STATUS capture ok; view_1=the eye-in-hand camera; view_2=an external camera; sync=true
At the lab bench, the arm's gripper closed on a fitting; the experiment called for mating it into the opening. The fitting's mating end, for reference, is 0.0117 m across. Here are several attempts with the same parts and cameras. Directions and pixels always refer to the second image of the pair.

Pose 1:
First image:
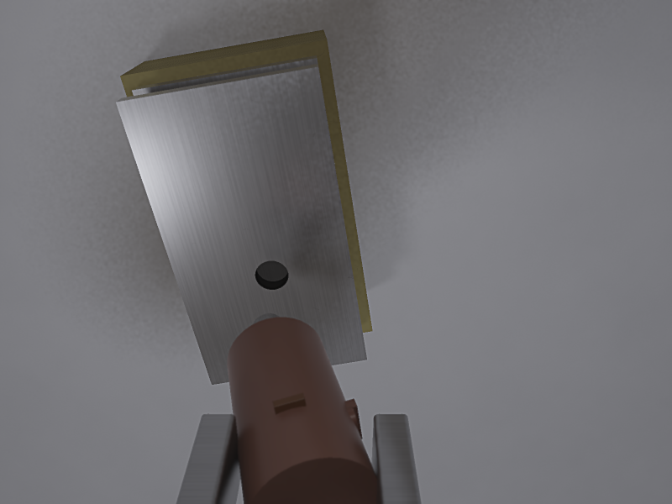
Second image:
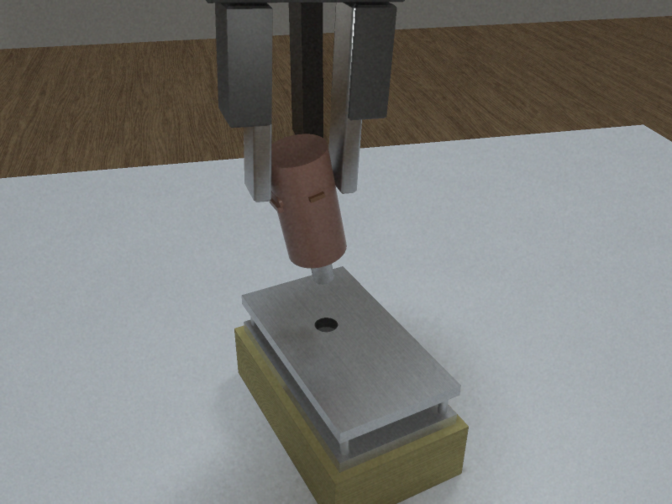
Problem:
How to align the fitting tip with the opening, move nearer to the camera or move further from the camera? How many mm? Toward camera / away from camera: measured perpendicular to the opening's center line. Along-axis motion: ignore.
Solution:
4.4 mm nearer
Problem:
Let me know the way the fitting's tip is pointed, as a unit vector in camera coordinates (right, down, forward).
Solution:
[0.16, 0.78, 0.60]
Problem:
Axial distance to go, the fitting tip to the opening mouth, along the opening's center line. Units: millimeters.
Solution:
29.0 mm

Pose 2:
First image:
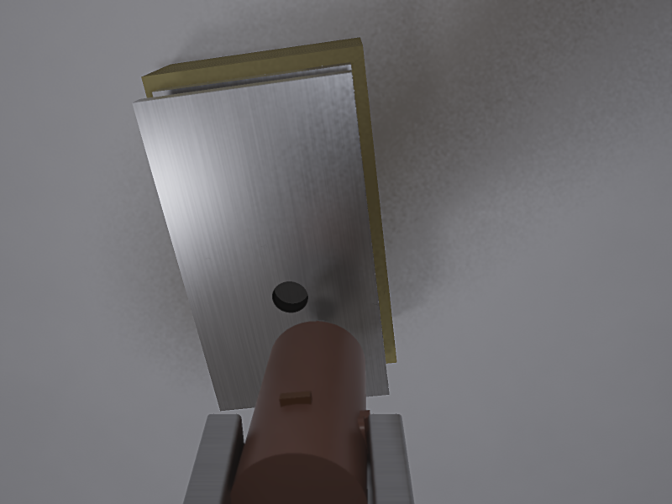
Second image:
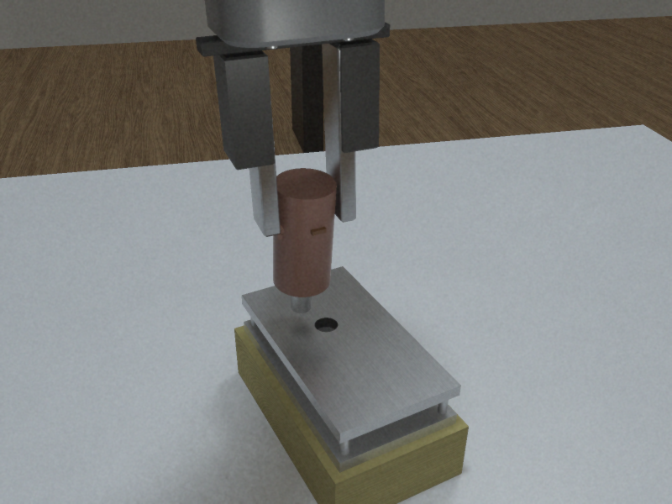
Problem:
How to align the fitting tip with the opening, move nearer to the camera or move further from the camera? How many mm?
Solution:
6.1 mm nearer
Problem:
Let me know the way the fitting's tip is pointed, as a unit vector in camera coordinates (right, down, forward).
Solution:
[-0.06, 0.81, 0.58]
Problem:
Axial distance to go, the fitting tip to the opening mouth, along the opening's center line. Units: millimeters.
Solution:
8.2 mm
